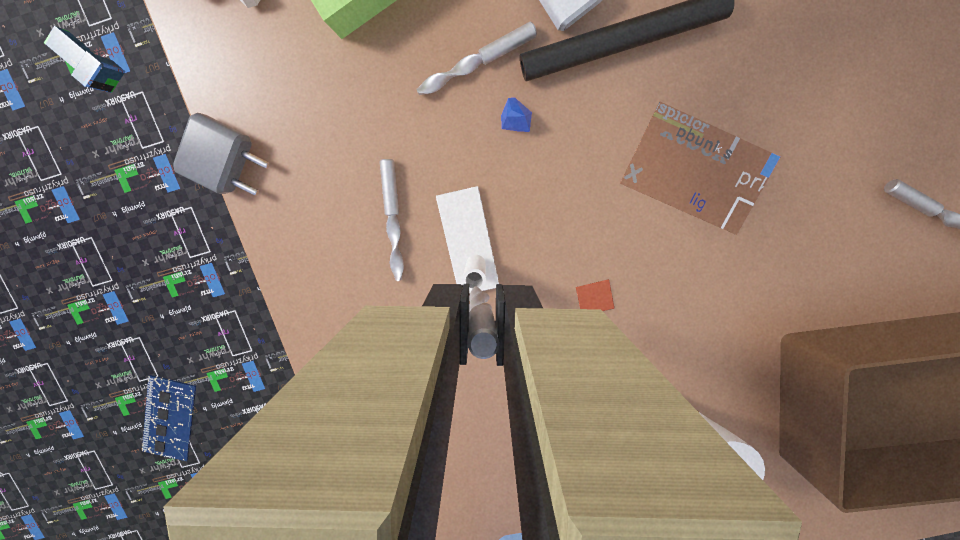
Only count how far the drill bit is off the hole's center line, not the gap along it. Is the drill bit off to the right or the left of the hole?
It's off to the right.
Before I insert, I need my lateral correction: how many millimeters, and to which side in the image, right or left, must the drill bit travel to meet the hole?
3.2 mm, left
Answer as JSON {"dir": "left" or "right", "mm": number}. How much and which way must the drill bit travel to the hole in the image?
{"dir": "left", "mm": 3.2}
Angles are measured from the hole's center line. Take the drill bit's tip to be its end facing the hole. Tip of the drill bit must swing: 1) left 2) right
2
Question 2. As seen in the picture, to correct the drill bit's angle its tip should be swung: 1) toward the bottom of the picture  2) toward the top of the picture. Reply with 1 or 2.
2
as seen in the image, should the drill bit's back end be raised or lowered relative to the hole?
it should be lowered.
